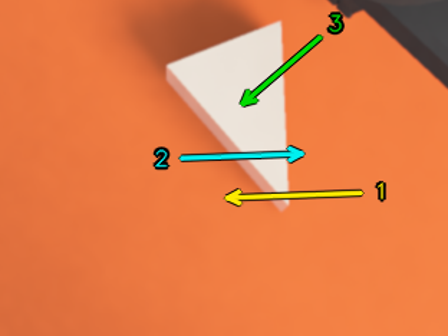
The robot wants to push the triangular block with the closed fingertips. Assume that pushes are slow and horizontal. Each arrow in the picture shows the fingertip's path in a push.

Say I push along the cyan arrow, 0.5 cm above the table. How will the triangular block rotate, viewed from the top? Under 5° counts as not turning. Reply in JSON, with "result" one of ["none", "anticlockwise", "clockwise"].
{"result": "anticlockwise"}
